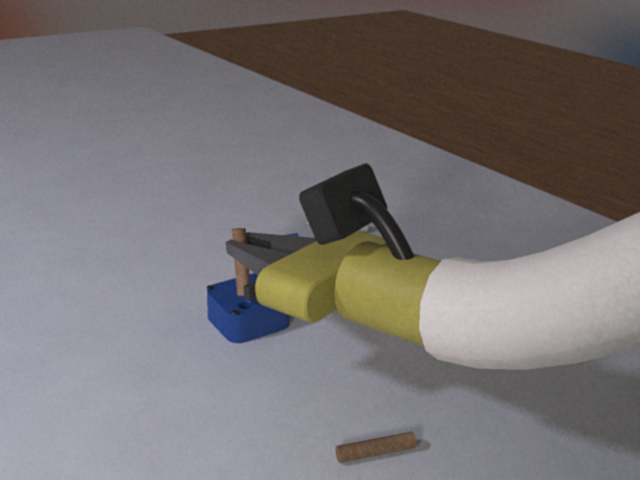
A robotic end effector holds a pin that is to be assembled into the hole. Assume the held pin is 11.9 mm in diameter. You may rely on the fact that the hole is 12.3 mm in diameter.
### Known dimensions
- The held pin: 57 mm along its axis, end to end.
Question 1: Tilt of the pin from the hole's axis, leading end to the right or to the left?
right
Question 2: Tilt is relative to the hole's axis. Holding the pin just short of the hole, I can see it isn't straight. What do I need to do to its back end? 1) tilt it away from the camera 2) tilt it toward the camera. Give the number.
2
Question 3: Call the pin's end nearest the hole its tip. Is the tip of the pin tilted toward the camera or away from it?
toward
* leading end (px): [244, 294]
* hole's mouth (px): [245, 304]
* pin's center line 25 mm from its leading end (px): [241, 265]
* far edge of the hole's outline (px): [245, 300]
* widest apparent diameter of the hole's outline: 14 px
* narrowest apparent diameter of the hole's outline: 7 px
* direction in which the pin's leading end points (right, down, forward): [0.07, 0.99, 0.11]
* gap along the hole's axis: 9.8 mm
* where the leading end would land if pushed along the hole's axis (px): [244, 303]
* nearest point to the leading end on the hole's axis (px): [245, 294]
